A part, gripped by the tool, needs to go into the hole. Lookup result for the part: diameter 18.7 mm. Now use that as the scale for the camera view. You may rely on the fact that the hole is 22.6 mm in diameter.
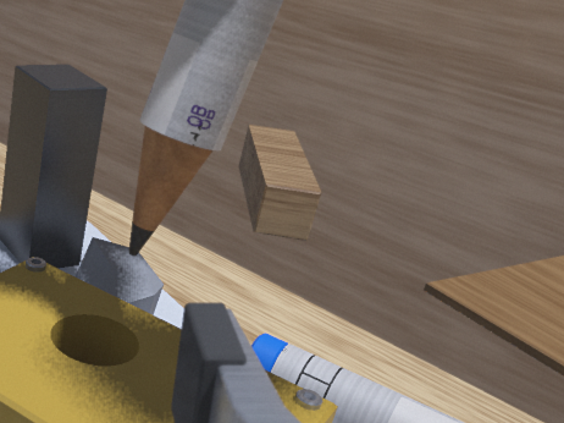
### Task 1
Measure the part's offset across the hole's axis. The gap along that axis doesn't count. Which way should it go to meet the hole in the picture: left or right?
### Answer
Left

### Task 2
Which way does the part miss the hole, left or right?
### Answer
right

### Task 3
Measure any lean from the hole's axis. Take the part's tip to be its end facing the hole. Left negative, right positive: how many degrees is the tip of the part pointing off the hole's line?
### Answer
-11°

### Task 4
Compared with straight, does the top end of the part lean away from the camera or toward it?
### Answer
away

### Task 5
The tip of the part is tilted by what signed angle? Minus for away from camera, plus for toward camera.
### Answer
+10°

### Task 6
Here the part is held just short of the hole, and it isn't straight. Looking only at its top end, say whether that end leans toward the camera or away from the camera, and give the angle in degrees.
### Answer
Away from the camera, 10°

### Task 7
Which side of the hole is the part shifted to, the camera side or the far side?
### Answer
The camera side, 5.2 mm.

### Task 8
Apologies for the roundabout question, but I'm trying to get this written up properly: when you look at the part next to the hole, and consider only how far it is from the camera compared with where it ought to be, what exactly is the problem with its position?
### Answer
It's too close to the camera

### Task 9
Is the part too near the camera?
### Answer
Yes
